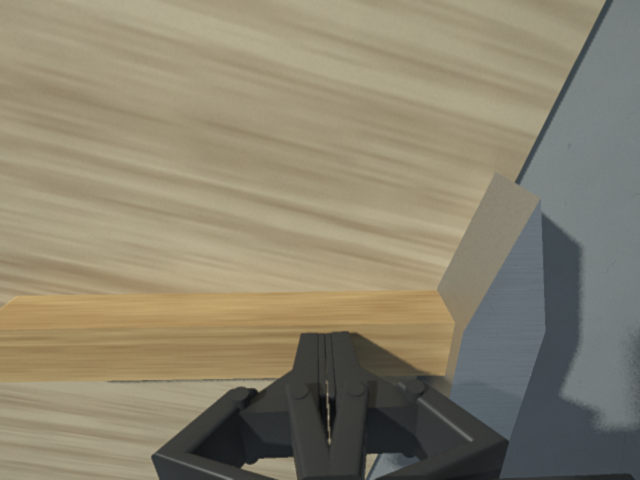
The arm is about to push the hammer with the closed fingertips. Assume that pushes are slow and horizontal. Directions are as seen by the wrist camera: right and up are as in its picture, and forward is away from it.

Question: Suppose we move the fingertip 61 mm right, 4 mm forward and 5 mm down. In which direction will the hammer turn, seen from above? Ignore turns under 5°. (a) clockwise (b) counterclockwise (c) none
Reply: c

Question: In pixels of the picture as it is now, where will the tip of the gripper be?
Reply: [505, 365]
